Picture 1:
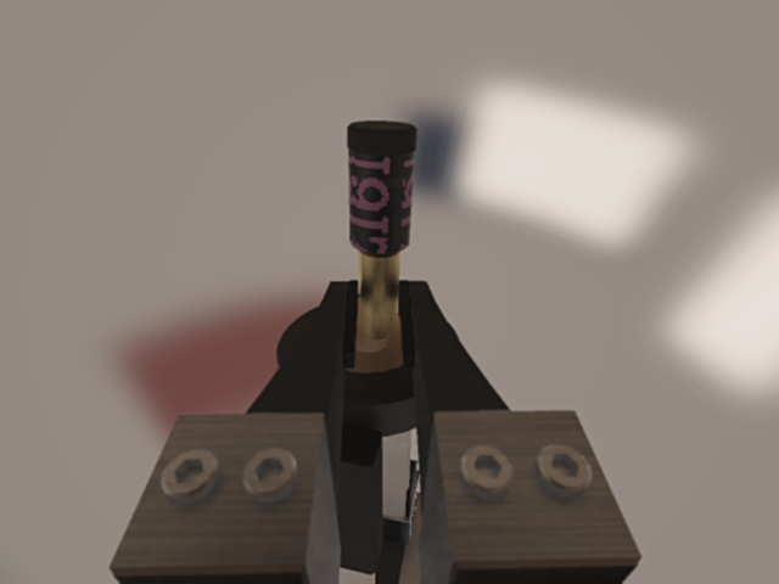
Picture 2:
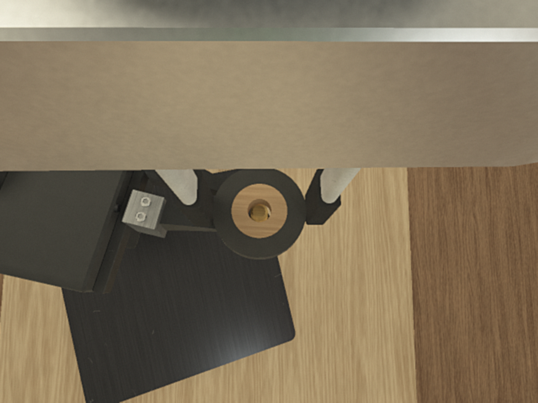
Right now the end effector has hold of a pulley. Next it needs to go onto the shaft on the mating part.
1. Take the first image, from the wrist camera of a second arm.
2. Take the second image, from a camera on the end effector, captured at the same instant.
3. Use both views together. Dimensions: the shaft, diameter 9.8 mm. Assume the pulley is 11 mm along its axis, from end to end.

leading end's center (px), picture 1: (369, 338)
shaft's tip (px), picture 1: (377, 333)
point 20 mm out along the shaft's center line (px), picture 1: (376, 392)
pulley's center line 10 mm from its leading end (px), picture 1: (370, 368)
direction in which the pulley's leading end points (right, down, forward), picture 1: [0.00, -0.88, -0.48]
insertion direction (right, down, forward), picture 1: [0.03, -0.87, -0.49]
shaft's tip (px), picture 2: (259, 211)
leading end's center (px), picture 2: (259, 215)
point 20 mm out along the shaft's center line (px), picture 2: (258, 203)
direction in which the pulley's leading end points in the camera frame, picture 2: [-0.02, 0.26, 0.97]
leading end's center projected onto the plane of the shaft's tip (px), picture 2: (259, 215)
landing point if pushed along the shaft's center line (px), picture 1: (369, 331)

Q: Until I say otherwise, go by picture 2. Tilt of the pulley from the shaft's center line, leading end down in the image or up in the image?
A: down

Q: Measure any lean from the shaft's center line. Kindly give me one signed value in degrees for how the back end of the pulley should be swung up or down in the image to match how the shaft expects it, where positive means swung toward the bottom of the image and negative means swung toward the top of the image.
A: +2°

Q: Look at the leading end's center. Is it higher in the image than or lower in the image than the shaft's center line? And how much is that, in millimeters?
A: lower, 2 mm

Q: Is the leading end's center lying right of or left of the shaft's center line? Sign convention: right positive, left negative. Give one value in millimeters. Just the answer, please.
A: 0

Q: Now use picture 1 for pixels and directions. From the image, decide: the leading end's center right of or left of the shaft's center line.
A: left

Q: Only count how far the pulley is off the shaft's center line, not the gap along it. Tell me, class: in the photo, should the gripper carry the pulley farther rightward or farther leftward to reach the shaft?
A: It should carry it farther rightward.

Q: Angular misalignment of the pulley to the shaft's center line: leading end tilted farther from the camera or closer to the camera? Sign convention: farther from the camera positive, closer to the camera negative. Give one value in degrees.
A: +1
